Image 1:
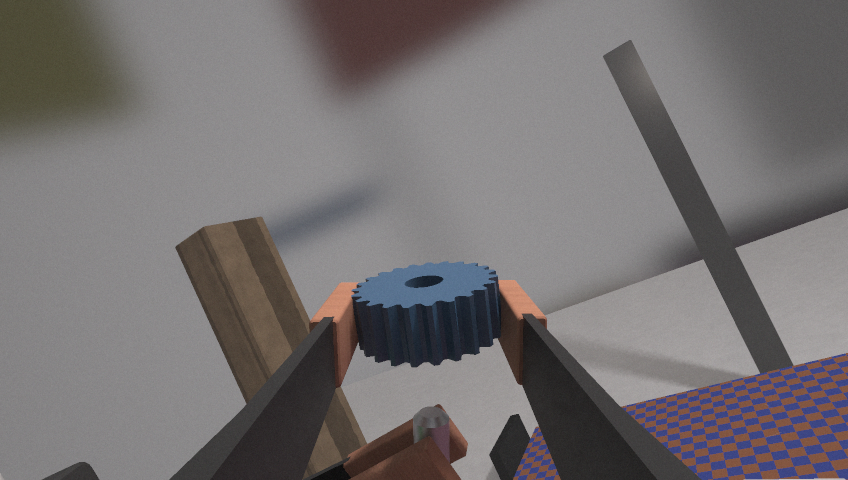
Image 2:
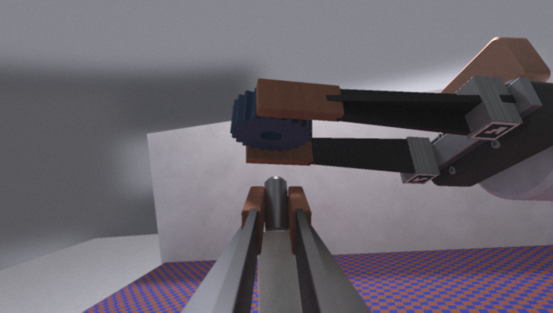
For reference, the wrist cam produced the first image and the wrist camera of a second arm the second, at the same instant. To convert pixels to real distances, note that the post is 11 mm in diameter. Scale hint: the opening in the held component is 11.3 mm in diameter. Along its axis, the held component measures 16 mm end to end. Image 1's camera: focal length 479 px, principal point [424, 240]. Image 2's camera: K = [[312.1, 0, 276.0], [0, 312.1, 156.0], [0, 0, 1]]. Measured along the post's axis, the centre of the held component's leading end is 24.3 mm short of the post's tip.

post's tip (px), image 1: [431, 412]
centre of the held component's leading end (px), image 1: [430, 332]
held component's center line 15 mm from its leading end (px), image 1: [424, 284]
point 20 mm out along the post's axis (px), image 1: [430, 348]
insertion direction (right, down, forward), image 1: [0.02, 0.99, 0.15]
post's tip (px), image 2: [275, 179]
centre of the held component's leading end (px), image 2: [271, 136]
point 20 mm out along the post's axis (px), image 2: [274, 143]
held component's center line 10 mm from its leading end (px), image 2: [272, 119]
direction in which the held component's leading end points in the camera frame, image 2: [-0.04, 0.93, -0.36]
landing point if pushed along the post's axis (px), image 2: [272, 179]
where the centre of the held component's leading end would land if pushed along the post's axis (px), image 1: [431, 409]

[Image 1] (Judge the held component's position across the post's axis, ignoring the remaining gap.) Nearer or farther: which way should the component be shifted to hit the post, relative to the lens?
Nearer

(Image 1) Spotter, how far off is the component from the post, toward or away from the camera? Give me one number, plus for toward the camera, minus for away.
-1.4 mm

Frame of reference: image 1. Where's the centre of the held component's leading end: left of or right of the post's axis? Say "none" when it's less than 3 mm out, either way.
none

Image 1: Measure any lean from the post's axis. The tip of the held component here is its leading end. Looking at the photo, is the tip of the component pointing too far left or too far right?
It's pointing too far right.

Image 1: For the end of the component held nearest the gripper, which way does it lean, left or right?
left

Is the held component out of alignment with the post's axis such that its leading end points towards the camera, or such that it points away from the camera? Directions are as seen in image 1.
away
